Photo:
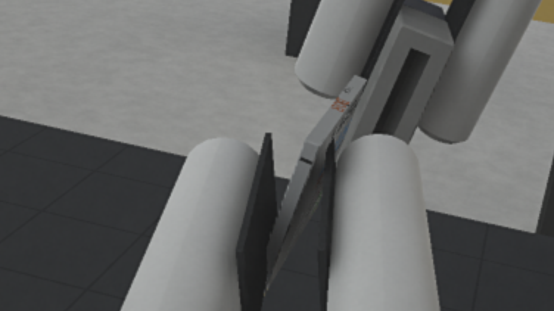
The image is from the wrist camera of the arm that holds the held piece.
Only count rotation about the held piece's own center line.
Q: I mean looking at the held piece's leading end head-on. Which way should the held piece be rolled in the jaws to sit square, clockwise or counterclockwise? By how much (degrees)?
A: Clockwise, 22.0 degrees
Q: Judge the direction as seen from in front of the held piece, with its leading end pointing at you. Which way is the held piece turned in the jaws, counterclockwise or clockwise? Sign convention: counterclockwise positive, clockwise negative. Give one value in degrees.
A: +22.0
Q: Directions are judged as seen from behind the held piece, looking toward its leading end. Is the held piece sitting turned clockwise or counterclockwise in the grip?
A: Clockwise
